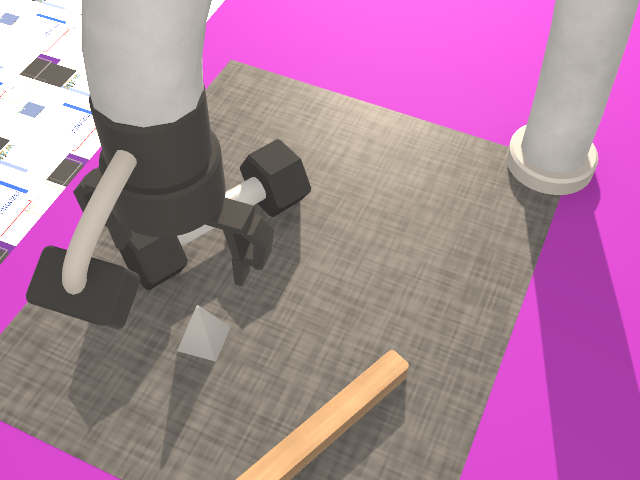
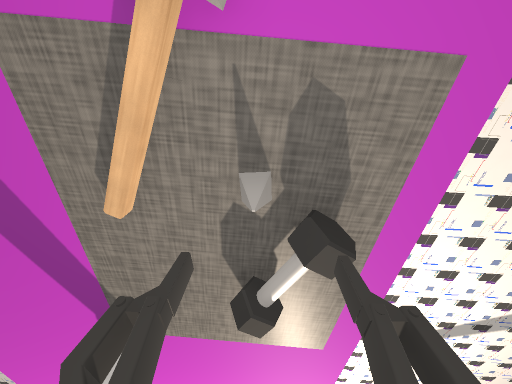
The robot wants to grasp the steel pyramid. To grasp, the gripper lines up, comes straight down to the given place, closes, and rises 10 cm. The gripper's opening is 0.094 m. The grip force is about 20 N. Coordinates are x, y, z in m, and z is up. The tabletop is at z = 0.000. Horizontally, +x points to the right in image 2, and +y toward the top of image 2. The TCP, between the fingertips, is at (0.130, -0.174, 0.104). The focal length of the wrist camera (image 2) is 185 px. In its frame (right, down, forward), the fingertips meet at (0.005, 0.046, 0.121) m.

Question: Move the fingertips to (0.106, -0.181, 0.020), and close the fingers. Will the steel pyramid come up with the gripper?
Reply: Yes.
